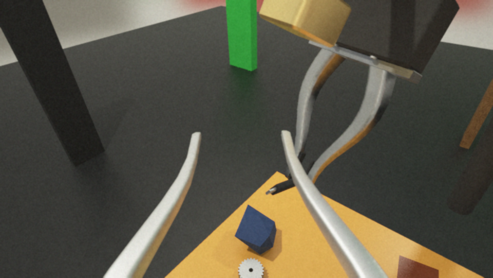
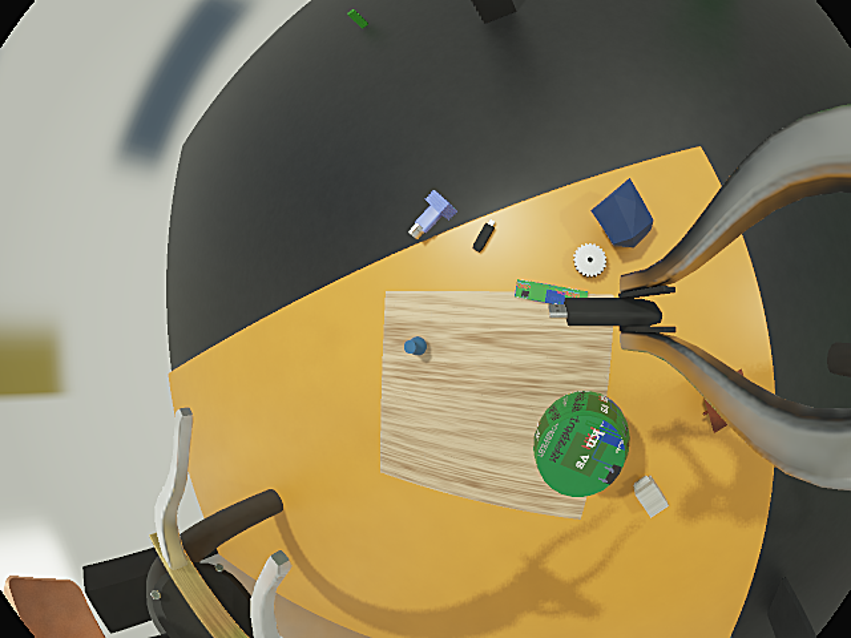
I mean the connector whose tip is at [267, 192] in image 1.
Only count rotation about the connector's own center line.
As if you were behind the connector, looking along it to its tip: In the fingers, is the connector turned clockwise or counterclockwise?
Counterclockwise
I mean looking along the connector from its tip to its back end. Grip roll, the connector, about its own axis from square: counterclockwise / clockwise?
Clockwise
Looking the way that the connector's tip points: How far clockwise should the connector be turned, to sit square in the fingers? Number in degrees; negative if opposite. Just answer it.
+32
